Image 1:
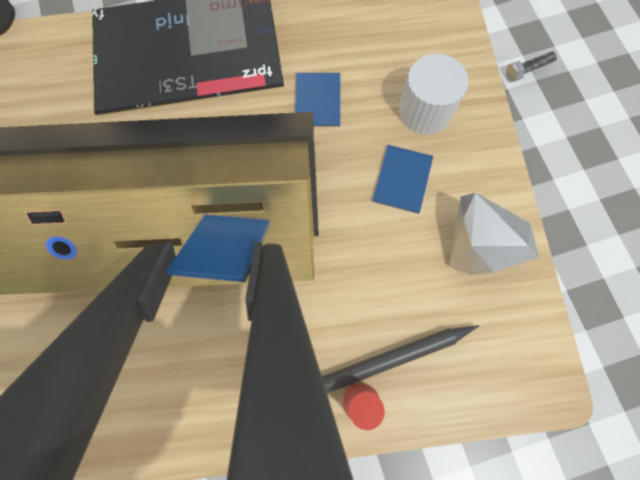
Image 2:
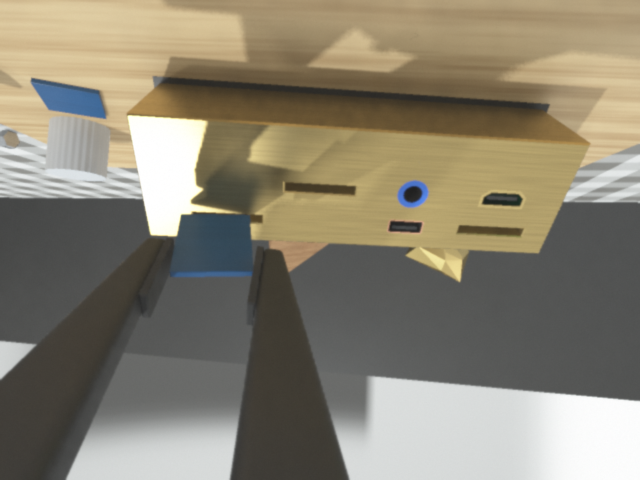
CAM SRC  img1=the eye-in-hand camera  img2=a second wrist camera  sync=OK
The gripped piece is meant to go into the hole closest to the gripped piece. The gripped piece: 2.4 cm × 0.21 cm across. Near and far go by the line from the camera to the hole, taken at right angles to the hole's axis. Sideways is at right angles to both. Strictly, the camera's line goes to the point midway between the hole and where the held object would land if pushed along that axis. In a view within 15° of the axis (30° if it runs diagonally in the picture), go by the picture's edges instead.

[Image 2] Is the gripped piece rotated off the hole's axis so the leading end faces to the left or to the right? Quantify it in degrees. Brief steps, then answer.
Leading end at (215, 216)
30 mm back along its center line: (212, 270)
If it were straight, that would be at (197, 269)
The difference has a component of 14.9 px to the right
At about 3.44 px/mm, that's 14.9 / 3.44 = 4.3 mm
Its tail end leans asin(4.3 / 30) = 8° that way, so its leading end points to the left
So: Left, 8°
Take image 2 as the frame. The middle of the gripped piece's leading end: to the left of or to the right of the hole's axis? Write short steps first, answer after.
Leading end at (215, 216), hole at (227, 217)
Gap along the axis ≈ 3.4 mm
Pushed straight in, it lands at (217, 211)
Its miss has a component of 11.2 px to the left
Scale that way ≈ 2.8 px/mm
Offset = 11.2 / 2.8 = 4.0 mm
So: Left
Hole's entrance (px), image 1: (228, 208)
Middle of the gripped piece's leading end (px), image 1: (237, 219)
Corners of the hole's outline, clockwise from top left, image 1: (192, 206), (262, 202), (263, 211), (194, 214)
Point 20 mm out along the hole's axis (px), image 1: (218, 240)
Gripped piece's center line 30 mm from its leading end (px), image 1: (208, 272)
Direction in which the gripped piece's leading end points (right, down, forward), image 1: [0.13, -0.57, 0.81]
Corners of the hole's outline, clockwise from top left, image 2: (191, 212), (261, 215), (262, 223), (192, 220)
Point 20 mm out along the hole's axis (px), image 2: (217, 250)
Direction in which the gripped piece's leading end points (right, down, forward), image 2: [-0.17, -0.58, 0.79]
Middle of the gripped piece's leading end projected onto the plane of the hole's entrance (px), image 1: (238, 214)
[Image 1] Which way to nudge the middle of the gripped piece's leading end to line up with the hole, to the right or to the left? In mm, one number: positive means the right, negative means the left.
-4.1
